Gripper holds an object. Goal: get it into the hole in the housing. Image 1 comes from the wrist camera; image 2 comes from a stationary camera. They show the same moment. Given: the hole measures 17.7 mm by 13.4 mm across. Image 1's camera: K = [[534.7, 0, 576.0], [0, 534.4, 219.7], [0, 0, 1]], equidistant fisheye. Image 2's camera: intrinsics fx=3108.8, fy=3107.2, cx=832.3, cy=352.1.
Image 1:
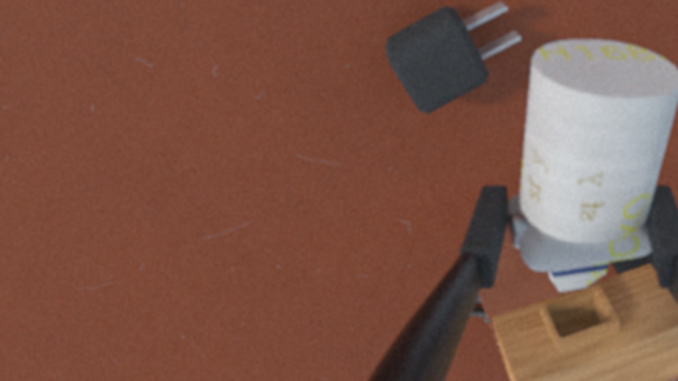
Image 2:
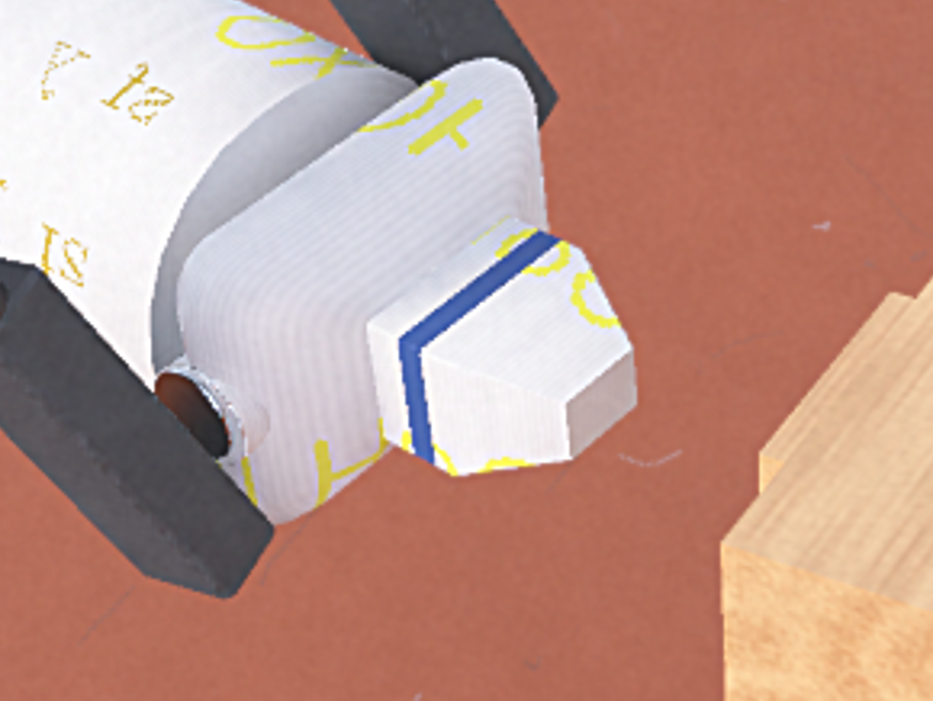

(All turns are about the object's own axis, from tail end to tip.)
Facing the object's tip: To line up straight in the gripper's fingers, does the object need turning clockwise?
No
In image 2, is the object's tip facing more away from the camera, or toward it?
Toward
